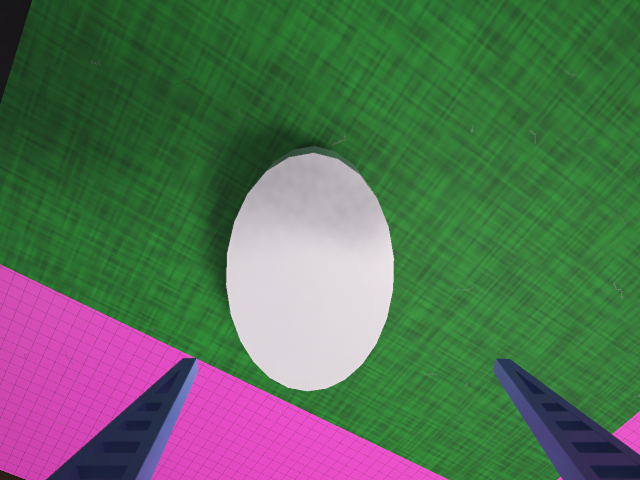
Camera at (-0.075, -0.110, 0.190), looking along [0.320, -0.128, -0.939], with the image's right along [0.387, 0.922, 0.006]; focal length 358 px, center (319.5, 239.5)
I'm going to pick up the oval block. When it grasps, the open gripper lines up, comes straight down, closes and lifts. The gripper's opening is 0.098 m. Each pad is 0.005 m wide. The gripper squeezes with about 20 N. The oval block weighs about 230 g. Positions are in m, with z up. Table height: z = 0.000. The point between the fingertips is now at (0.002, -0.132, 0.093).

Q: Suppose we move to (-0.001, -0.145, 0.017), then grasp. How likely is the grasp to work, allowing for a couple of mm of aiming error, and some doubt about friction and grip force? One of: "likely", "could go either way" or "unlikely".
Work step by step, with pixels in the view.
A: Open fingertips: (218, 272) and (402, 273)
Their height above the table: 0.017 m
Way in: clear.
The fingers overlap it by 0.014 m from their tips.
Width at the pads: 0.082 m
Once gripped, the pads press on it head-on.
Weight: about 230 g
Center of mass: (310, 273), 0.004 m horizontally from the middle of where it's gripped
The pads can hold that.
Answer: likely
